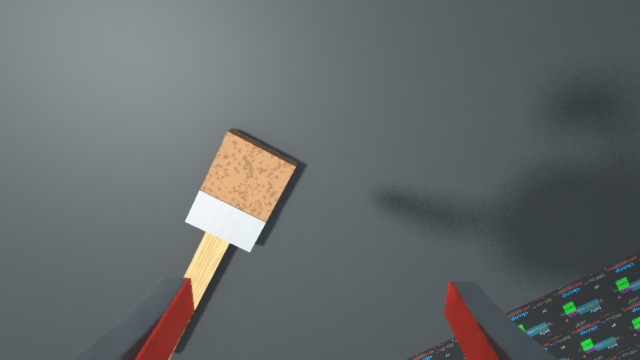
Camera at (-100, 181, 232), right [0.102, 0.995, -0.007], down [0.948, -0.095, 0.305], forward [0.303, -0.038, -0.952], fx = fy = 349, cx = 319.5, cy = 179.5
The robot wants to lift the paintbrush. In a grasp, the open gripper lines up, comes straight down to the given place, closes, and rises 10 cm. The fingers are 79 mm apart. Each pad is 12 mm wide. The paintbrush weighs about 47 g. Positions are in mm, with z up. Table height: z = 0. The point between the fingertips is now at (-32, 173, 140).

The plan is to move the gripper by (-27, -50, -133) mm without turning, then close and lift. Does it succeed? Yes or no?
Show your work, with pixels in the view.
Open fingertips: (180, 141) and (300, 143)
Their height above the table: 7 mm
Way in: clear.
The fingers overlap it by 5 mm from their tips.
They meet a corner or a slope.
That's too steep for friction to hold.
Answer: No

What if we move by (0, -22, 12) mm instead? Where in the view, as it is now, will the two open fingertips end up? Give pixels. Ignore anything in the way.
(102, 326) and (382, 330)

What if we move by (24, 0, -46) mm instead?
(239, 276) and (411, 278)

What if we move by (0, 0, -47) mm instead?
(231, 228) and (411, 231)

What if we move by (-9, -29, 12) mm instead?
(67, 303) and (353, 307)

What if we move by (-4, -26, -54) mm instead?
(178, 219) and (350, 221)
